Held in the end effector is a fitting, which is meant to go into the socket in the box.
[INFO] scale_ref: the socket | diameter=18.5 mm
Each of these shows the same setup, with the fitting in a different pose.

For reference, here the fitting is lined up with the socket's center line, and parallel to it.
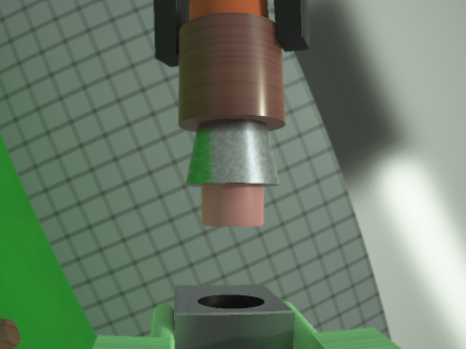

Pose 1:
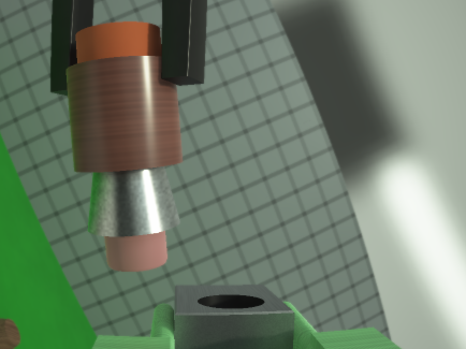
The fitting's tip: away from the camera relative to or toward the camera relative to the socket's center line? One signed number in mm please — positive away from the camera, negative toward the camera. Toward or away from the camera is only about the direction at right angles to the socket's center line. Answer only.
3.8

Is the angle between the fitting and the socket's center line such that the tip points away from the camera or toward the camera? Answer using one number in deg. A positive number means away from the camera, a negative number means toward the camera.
10.0

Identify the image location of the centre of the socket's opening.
[231, 301]

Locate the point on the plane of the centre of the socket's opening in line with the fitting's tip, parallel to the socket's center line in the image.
[137, 297]

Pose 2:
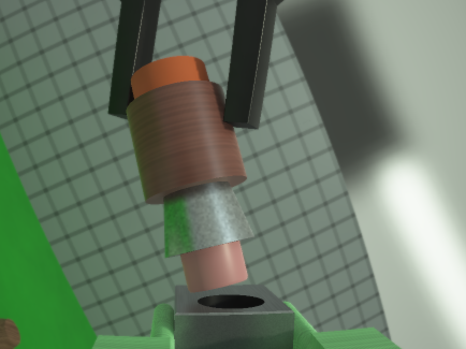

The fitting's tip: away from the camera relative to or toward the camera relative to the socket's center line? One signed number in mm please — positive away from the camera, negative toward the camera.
1.7

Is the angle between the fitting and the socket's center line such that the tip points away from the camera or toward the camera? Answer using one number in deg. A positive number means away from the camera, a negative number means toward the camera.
-5.8

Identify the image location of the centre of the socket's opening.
[231, 301]

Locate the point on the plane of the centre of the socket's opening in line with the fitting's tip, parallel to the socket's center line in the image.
[218, 299]

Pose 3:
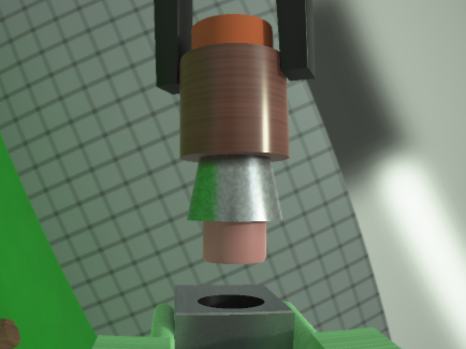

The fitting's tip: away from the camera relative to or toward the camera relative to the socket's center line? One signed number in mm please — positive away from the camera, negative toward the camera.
-1.7

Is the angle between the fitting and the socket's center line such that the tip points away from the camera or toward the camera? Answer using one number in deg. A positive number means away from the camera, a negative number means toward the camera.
0.0

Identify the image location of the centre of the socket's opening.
[231, 301]

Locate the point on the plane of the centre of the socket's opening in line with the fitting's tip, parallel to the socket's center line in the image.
[233, 302]

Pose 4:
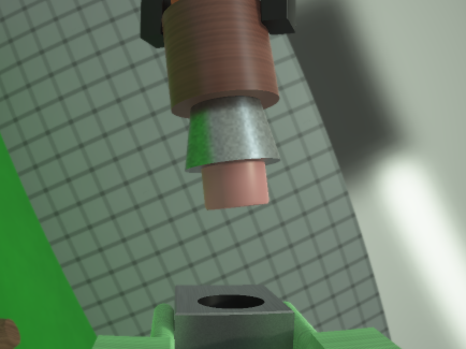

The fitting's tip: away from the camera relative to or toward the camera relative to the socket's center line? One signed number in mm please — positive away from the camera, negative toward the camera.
-3.6

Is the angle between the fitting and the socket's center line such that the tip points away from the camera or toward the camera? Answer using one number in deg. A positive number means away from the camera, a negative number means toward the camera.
-0.7

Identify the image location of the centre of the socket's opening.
[231, 301]

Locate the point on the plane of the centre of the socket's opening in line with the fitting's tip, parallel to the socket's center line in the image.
[235, 304]

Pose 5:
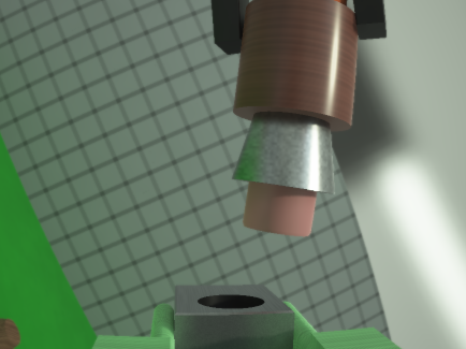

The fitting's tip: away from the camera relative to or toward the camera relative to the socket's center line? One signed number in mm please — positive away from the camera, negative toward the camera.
-11.3

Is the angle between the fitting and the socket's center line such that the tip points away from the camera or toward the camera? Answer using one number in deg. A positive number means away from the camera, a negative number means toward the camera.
2.3

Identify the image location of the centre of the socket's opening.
[231, 301]

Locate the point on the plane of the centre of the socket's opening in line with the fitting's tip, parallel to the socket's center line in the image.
[274, 311]

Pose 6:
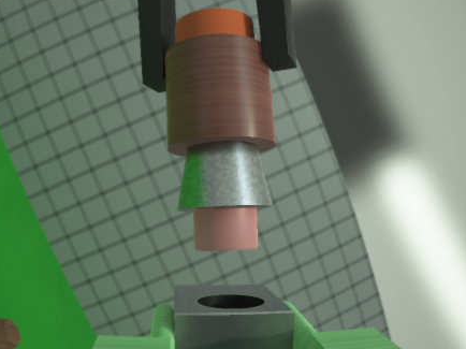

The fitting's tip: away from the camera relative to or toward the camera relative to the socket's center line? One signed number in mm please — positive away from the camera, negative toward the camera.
-2.2

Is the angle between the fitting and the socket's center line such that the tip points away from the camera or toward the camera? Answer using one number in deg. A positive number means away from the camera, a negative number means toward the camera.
-3.5

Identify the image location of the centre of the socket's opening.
[231, 301]

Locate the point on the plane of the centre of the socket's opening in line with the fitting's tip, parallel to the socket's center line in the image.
[225, 302]

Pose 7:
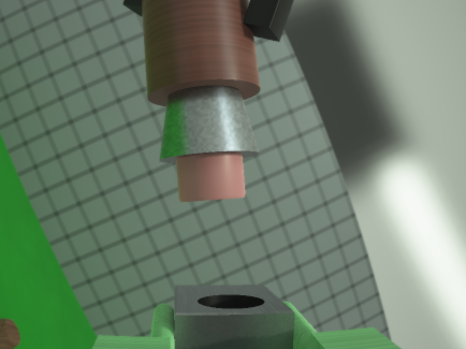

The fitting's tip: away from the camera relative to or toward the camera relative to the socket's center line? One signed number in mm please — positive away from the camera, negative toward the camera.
-7.4

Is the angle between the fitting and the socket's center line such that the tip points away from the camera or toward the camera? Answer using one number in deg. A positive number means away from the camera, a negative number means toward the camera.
1.1

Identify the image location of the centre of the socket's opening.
[231, 301]

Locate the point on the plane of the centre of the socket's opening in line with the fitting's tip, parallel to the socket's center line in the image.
[211, 307]
